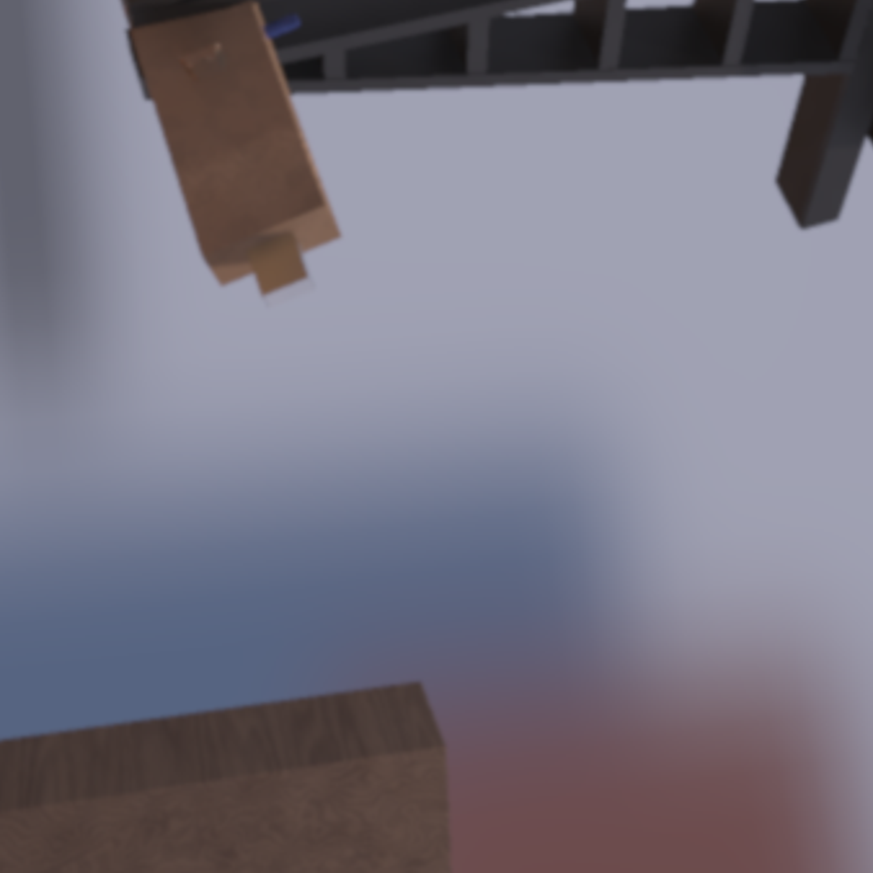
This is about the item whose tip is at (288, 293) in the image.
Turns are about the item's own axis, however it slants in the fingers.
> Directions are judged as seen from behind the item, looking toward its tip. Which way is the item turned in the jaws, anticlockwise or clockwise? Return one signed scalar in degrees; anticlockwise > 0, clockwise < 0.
-14
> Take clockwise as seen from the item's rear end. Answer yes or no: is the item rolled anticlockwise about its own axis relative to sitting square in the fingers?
No
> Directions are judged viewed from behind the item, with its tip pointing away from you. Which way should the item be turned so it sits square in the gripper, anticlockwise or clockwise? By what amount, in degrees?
14 deg anticlockwise
